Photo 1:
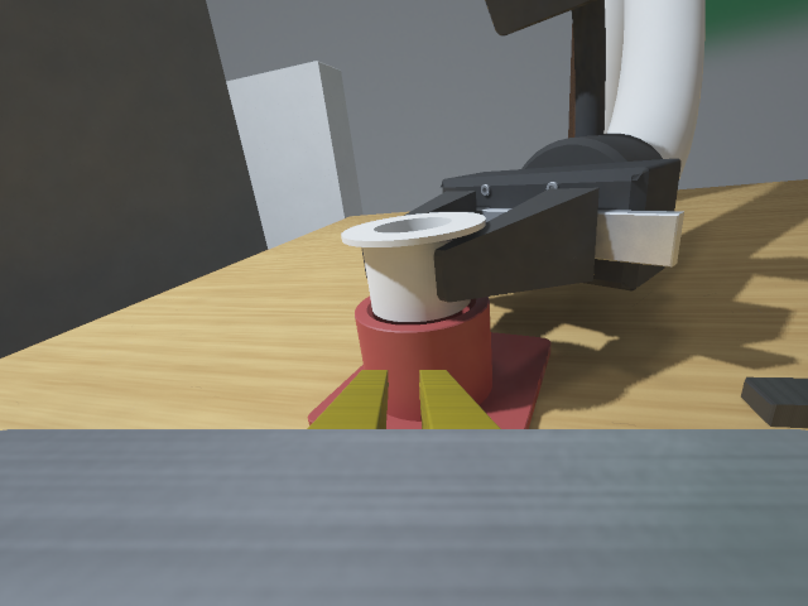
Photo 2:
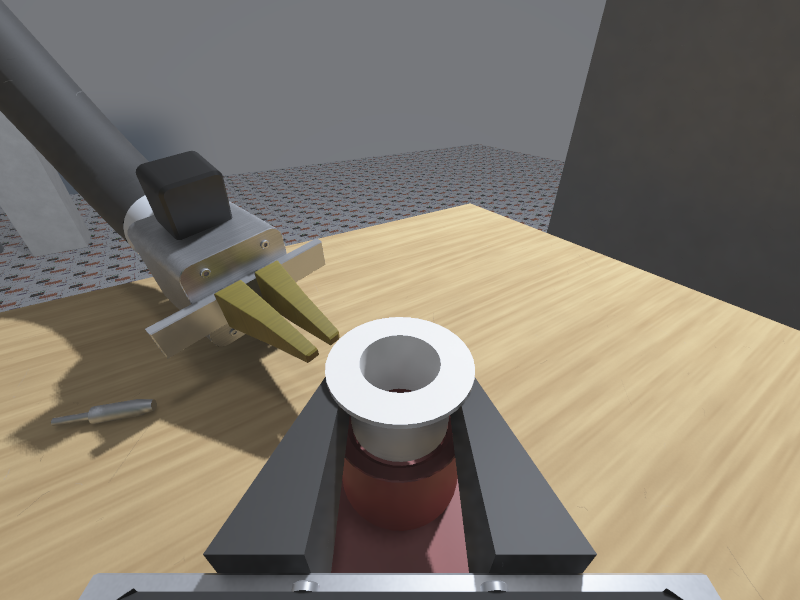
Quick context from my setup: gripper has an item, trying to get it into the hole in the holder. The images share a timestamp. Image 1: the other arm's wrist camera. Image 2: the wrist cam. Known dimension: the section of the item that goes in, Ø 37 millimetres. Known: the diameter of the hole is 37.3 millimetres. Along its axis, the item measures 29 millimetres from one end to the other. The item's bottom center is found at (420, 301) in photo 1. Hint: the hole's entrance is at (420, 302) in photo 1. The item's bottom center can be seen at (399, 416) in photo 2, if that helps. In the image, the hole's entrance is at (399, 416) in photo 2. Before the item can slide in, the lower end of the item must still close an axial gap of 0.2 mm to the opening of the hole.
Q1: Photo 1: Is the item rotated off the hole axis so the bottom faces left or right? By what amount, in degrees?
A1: 0 deg
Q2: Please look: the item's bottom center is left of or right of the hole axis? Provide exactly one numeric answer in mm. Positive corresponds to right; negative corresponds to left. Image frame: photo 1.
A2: 0
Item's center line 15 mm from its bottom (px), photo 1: (416, 263)
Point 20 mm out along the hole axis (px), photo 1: (415, 250)
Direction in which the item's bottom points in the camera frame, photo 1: [0.12, 0.93, 0.35]
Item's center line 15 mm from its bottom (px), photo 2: (400, 389)
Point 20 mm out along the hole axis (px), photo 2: (400, 380)
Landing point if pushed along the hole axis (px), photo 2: (399, 416)
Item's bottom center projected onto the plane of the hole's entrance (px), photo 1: (420, 302)
